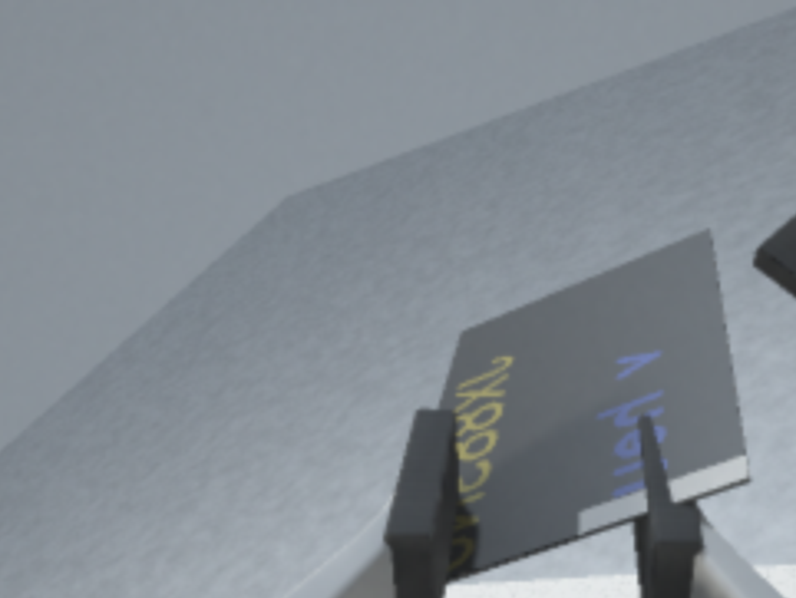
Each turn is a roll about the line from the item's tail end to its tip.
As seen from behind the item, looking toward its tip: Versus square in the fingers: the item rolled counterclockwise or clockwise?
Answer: counterclockwise
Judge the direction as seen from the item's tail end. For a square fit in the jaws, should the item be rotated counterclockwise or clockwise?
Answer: clockwise
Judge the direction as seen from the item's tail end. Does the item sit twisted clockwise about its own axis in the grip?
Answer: no
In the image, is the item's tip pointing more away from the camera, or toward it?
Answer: away
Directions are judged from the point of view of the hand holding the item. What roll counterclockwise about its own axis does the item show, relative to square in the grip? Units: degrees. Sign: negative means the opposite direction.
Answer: 27
